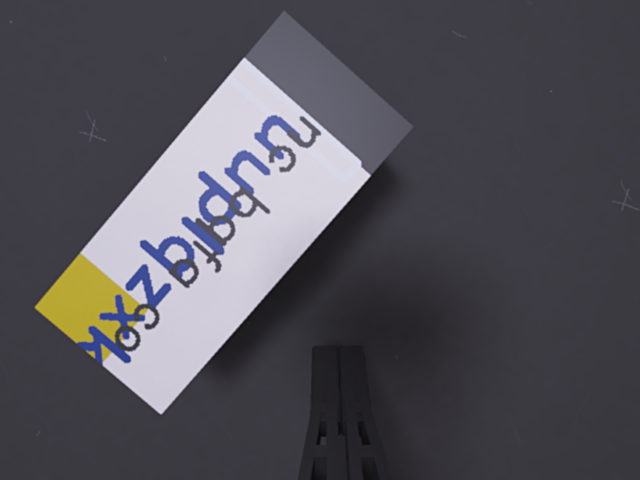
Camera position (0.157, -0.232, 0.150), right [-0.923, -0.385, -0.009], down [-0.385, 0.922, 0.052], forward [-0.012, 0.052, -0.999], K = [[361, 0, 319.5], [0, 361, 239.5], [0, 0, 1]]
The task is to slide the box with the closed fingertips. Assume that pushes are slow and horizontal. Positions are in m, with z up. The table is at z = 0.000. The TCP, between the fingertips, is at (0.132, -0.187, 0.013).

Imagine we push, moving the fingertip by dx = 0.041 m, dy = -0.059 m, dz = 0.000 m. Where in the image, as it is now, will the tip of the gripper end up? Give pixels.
(298, 171)

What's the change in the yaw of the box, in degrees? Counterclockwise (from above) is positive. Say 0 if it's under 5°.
28

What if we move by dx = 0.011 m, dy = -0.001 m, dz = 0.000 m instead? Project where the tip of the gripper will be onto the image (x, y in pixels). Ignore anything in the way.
(312, 340)

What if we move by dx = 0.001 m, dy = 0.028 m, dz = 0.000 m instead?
(308, 417)
